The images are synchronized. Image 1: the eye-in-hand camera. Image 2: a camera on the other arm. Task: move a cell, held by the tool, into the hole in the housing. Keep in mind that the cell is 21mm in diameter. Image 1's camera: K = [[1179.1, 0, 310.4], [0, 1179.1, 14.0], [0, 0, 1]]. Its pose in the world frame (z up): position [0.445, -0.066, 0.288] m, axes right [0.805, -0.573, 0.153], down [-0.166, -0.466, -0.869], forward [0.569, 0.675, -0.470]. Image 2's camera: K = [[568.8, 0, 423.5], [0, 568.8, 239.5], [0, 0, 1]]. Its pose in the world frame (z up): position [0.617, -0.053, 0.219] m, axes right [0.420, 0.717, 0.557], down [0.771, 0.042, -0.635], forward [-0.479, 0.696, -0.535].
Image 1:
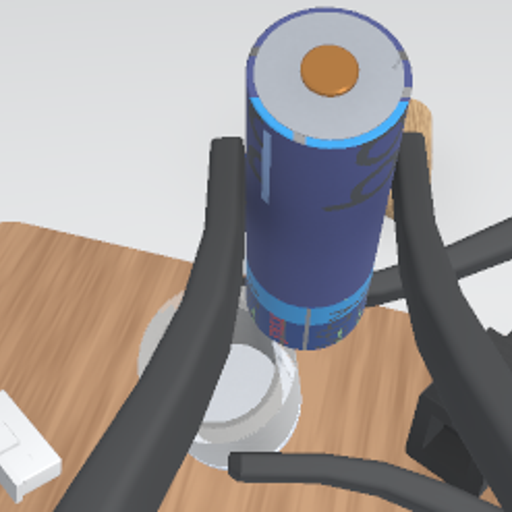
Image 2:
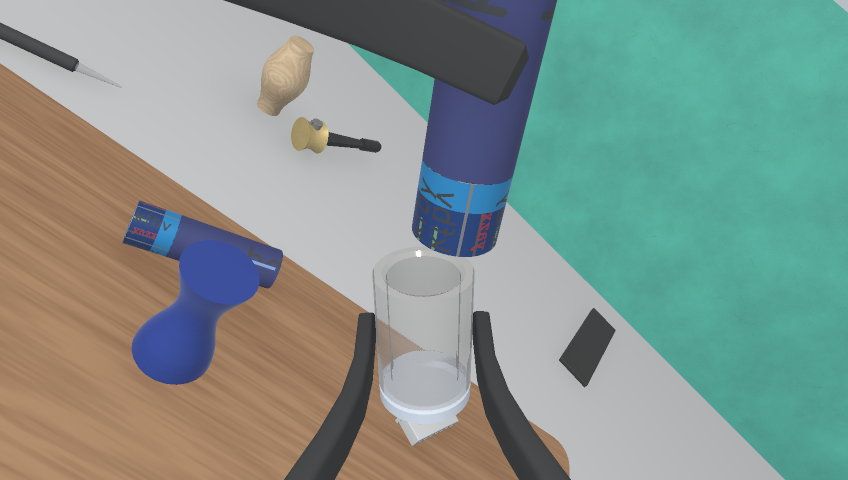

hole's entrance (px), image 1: (216, 360)
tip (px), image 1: (305, 291)
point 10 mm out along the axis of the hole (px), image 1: (212, 349)
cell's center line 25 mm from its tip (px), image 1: (312, 229)
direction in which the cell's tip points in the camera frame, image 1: [-0.04, 0.58, 0.81]
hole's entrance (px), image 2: (423, 271)
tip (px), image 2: (454, 233)
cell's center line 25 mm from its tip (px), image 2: (473, 138)
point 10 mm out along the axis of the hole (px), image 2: (423, 241)
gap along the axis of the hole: 22 mm
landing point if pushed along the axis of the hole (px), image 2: (452, 305)
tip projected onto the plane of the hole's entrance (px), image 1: (308, 319)

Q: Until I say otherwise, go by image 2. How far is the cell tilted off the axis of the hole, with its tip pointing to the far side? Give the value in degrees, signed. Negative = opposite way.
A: 3

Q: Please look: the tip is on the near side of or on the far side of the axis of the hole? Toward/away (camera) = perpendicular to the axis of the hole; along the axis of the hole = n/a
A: near side

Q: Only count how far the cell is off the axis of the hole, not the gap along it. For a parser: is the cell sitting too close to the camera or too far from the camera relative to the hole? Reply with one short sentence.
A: It is too close to the camera.

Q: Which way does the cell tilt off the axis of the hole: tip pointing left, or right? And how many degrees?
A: 9° left

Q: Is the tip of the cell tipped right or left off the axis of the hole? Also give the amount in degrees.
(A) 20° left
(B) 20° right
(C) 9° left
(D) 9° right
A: C

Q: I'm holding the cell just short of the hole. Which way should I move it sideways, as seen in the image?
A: Left.

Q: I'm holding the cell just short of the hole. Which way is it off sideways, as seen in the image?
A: Right.
